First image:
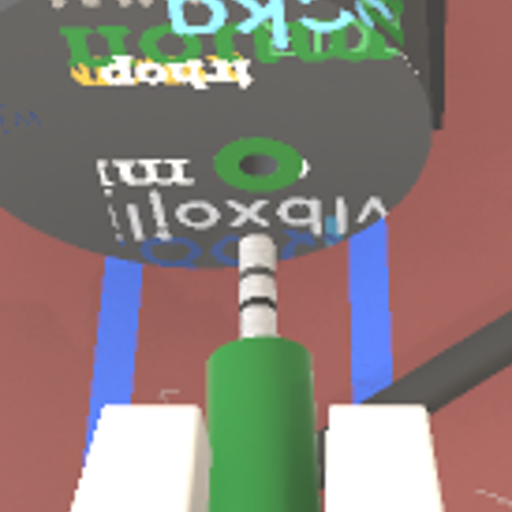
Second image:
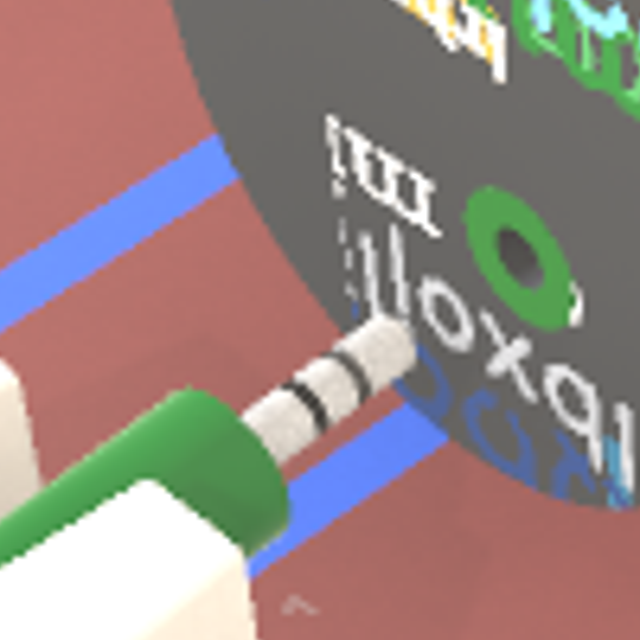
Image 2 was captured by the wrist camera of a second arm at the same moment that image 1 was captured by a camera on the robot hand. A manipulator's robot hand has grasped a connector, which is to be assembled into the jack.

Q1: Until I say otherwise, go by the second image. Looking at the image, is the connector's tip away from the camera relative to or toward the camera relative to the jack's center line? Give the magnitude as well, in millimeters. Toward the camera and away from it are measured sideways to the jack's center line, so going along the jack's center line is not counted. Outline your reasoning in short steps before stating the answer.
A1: The second image: tip at (399,336), jack at (520,258)
The first image: tip at (256,240), jack at (258,165)
Let g be the gap along the axis, d the offset away from the second image's camera, and s the offset downward in the second image
s ≈ -0.1 mm
In the second image it looks 8.3 mm out along the axis: 0.87 g + 0.5 d = 8.3
In the first image it looks 0.0 mm across the axis (right is positive): -0.59 d + 0.81 s = 0.0
Solving: g = 9.6 mm, d = -0.1 mm
So: toward, 0.1 mm

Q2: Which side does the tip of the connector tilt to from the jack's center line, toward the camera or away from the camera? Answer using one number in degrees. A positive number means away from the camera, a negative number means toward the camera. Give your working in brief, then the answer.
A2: Tip at (399,336)
10 mm back along its center line: (278,427)
If it were straight, that would be at (270,422)
The difference has a component of 3.3 px toward the camera
At about 7.69 px/mm, that's 3.3 / 7.69 = 0.4 mm
Its back end leans asin(0.4 / 10) = 2° that way, so its tip points away from the camera
So: 2

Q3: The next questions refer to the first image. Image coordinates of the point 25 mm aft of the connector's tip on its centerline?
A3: (263,471)

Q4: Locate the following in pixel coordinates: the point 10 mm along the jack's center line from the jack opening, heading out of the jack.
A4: (255,244)

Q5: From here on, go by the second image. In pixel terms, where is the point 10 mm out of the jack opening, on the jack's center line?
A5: (395,341)

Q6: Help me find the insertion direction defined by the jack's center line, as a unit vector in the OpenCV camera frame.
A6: [0.68, -0.58, 0.44]

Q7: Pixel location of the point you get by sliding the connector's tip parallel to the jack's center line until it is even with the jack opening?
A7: (520,256)

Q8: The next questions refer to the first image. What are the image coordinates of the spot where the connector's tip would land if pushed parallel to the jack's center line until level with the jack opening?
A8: (259,163)
